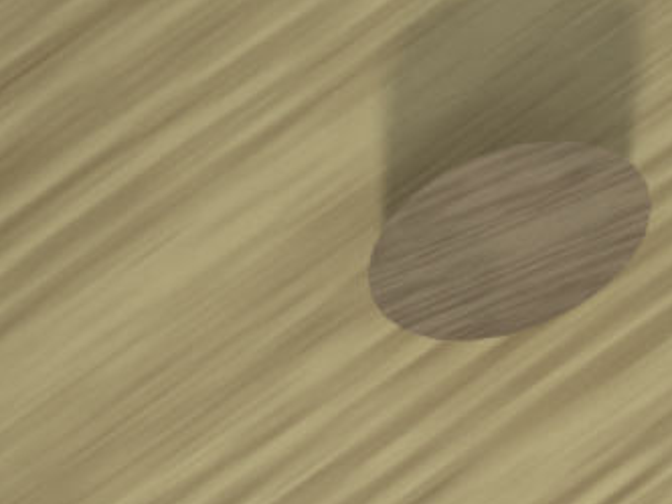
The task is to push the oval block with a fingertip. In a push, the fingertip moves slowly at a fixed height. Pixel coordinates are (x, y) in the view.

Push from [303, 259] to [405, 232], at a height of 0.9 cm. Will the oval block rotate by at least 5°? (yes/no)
no
